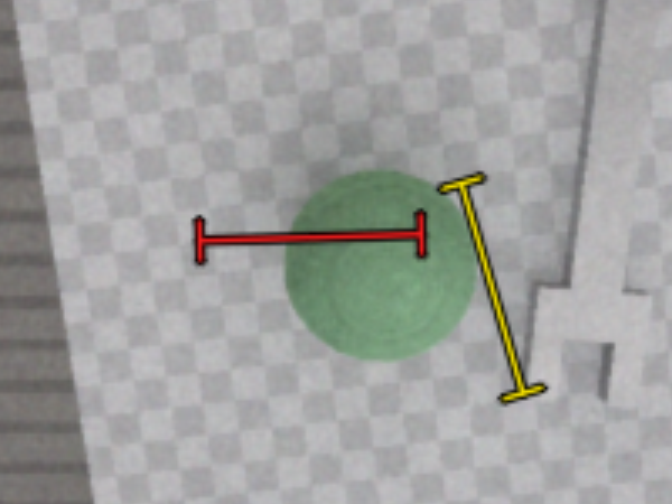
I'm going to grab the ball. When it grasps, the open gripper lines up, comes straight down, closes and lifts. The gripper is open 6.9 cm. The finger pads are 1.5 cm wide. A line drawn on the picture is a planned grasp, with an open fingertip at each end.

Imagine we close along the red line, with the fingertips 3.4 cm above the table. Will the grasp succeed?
No.
